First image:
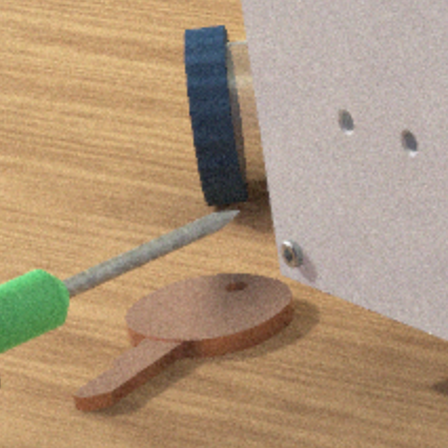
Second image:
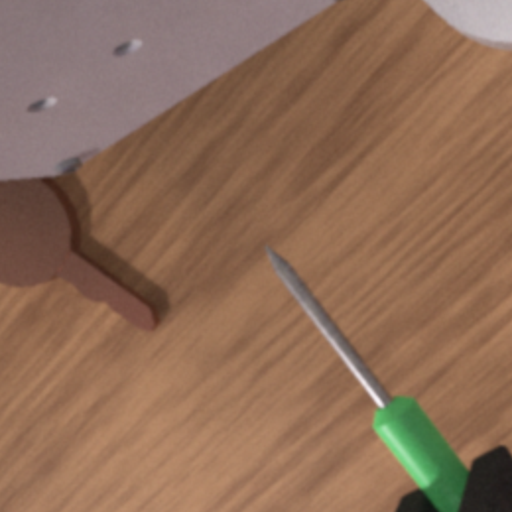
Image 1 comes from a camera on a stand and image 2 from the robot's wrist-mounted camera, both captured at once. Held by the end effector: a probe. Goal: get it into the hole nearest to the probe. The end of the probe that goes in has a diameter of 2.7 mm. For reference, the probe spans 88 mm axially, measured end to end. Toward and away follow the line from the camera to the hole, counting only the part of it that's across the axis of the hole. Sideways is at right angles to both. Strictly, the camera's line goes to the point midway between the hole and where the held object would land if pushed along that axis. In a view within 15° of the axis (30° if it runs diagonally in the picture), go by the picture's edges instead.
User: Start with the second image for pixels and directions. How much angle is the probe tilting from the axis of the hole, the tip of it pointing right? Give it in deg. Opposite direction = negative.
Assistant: -4
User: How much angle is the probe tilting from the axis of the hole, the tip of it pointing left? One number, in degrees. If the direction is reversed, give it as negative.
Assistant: +4
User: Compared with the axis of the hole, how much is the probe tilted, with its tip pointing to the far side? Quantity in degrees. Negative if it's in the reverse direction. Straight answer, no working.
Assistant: 0
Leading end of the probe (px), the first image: (238, 211)
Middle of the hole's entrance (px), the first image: (409, 142)
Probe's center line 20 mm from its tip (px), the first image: (127, 262)
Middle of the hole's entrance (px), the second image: (127, 48)
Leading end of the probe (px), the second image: (265, 245)
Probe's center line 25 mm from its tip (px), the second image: (363, 373)
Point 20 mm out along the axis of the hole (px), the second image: (216, 179)
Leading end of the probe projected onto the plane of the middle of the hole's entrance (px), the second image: (131, 47)
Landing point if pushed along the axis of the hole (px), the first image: (410, 146)
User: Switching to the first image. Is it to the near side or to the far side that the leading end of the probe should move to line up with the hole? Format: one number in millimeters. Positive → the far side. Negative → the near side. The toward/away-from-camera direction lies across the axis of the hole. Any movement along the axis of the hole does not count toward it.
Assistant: +0.1
